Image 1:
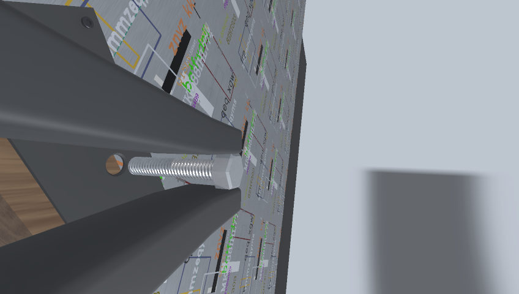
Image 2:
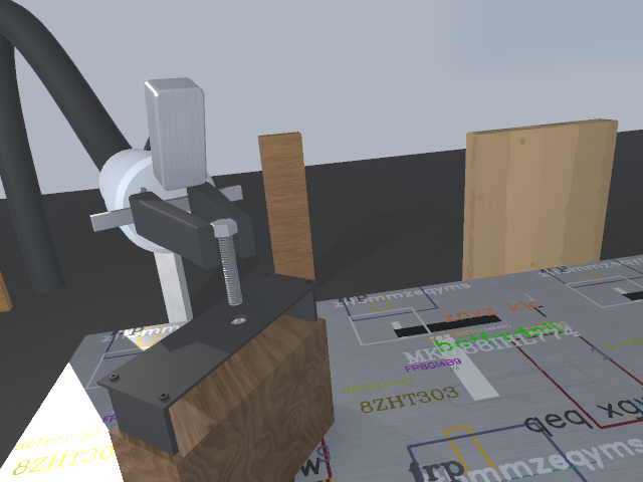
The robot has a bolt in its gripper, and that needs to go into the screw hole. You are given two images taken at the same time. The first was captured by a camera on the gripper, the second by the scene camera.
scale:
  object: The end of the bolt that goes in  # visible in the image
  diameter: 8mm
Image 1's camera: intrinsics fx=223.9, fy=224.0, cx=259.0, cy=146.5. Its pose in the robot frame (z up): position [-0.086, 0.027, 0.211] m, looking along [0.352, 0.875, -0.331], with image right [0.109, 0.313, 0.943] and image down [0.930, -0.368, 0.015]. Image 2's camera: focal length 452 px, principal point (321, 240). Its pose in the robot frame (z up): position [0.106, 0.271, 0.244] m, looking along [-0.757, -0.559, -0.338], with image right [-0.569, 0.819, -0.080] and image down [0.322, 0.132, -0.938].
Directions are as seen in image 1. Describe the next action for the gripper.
It's lined up and straight, so slide it straight in.
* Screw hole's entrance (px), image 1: (116, 164)
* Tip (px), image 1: (135, 165)
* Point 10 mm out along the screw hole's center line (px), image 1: (133, 165)
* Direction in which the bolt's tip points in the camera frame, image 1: [-0.94, -0.01, 0.33]
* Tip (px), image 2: (235, 302)
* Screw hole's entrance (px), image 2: (238, 319)
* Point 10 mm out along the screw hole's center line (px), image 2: (235, 304)
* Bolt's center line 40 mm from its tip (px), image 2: (225, 236)
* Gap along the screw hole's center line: 10.9 mm
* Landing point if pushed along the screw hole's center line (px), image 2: (238, 319)
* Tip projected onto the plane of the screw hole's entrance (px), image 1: (117, 164)
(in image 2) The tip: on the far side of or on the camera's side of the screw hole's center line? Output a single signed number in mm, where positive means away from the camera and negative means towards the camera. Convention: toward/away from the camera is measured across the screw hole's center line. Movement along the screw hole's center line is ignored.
-0.1
